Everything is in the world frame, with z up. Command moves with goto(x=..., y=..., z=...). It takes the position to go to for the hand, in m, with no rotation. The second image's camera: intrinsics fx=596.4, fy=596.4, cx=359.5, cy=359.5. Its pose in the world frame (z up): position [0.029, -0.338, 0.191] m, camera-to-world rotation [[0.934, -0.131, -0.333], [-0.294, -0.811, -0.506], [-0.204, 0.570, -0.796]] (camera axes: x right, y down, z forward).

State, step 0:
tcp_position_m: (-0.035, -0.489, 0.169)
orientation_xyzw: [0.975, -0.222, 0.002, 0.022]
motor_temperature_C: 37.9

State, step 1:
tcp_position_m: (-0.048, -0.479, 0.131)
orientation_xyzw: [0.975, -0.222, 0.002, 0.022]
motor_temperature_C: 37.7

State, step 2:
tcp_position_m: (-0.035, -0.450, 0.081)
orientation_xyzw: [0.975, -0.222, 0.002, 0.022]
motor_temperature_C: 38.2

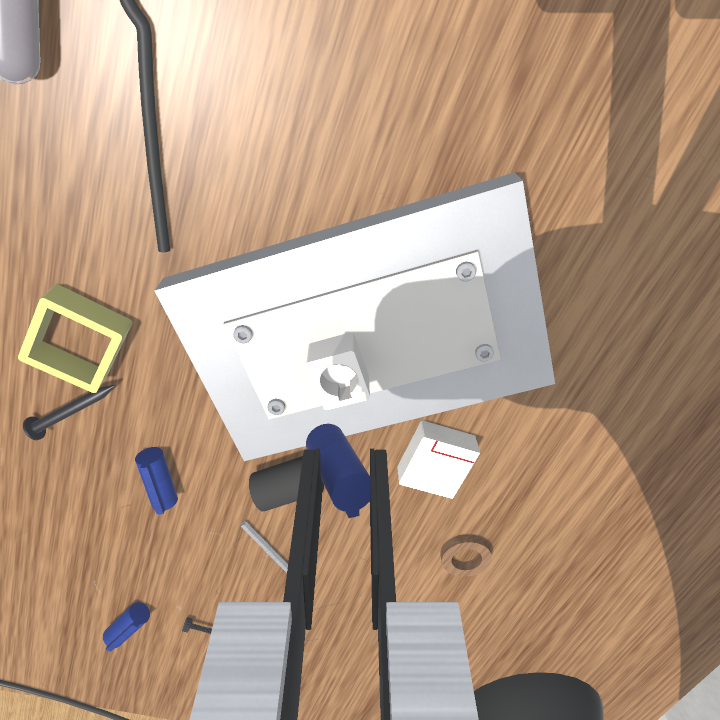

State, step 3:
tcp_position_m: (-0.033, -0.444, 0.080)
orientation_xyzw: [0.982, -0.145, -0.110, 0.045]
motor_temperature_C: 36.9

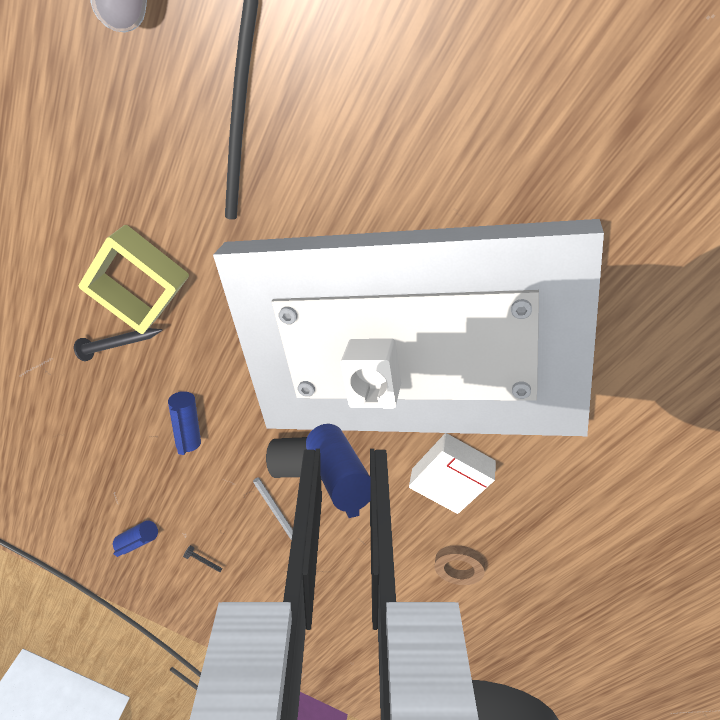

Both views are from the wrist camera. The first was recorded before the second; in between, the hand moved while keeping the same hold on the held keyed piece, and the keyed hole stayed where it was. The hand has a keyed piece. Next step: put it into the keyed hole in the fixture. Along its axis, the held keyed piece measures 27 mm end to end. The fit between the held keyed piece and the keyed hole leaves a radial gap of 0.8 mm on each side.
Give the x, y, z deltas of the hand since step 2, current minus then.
(0.002, 0.006, -0.001)
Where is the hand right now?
(-0.033, -0.444, 0.080)
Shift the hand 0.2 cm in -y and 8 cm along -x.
goto(x=-0.113, y=-0.446, z=0.080)
